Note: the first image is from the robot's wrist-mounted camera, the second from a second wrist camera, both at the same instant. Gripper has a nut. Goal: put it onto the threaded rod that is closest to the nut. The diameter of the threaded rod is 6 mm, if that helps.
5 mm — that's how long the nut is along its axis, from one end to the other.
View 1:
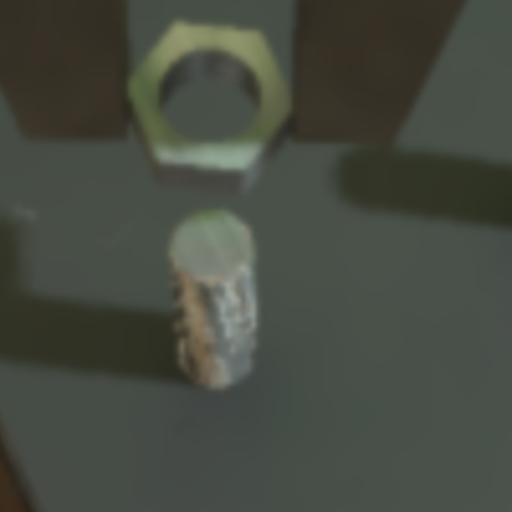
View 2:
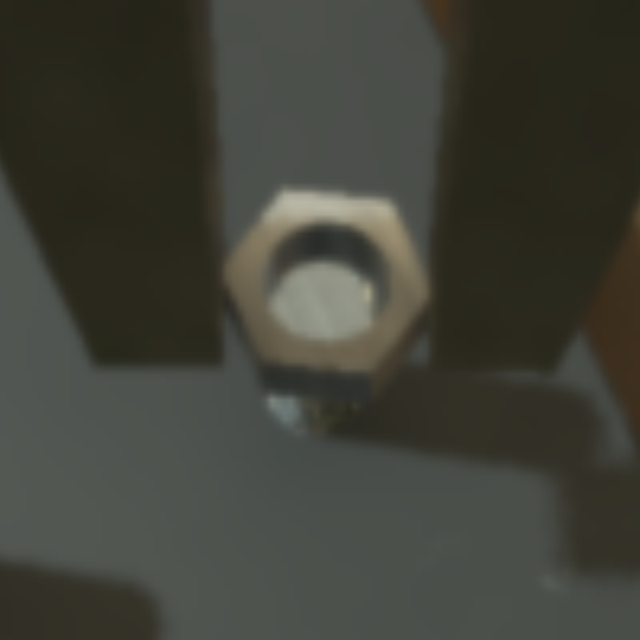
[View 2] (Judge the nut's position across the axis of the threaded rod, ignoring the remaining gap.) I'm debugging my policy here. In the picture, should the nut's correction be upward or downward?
Upward
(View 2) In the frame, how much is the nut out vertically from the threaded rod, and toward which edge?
4 mm, toward the bottom edge
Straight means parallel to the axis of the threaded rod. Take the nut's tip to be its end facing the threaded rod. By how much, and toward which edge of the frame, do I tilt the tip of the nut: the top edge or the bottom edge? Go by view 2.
7° toward the top edge
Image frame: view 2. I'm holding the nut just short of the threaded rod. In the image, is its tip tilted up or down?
Down
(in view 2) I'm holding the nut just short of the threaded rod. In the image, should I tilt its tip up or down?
Up
